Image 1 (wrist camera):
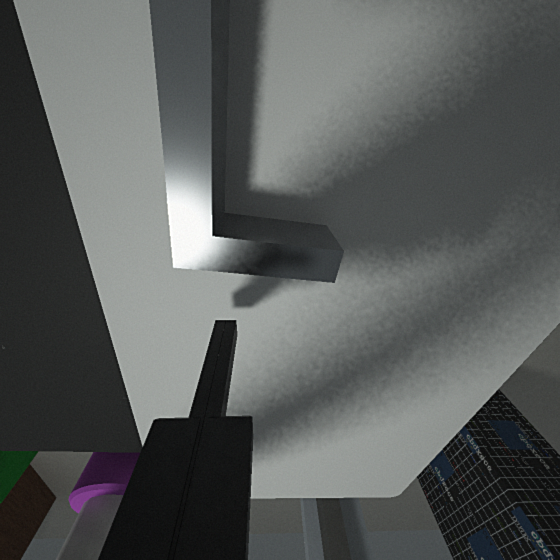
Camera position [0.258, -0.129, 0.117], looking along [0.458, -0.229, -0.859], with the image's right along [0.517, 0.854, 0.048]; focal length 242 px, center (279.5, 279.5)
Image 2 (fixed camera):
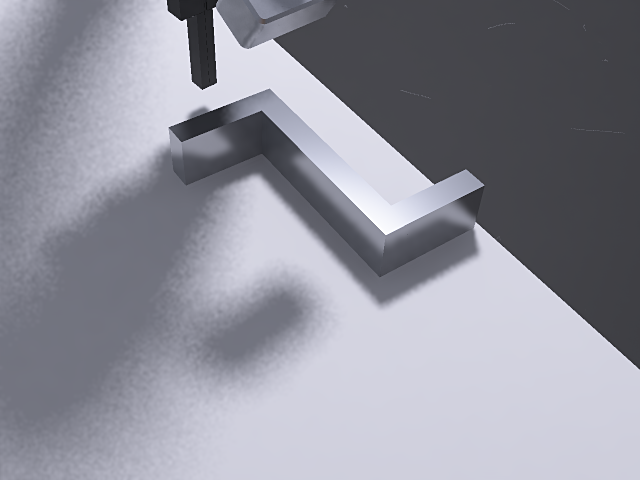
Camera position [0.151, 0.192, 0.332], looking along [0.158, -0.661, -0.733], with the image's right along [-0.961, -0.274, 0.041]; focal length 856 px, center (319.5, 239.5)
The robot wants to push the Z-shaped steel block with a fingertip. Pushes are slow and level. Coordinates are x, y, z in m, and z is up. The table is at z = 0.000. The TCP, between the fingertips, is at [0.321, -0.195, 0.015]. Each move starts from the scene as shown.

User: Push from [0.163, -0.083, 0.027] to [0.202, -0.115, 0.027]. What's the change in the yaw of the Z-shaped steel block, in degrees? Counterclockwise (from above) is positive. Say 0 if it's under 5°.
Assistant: 0

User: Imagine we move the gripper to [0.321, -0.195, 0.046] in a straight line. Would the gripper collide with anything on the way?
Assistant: No

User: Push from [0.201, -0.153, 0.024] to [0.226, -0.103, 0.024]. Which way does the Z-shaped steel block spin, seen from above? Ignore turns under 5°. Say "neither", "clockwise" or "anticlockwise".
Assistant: clockwise
